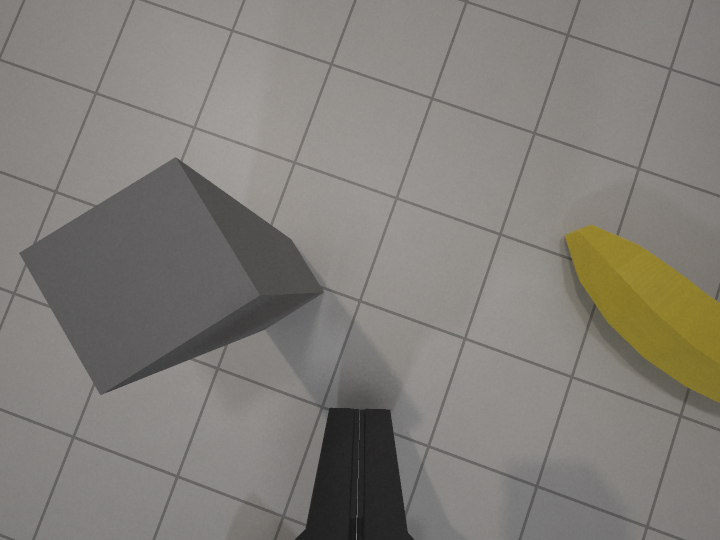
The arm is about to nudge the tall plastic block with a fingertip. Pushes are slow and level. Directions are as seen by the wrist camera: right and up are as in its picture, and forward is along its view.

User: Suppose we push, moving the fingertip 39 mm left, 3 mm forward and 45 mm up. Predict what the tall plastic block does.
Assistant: It slides, and turns clockwise by about 35° (seen from above).

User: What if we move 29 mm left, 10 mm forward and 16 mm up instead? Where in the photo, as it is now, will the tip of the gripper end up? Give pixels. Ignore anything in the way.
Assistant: (284, 374)
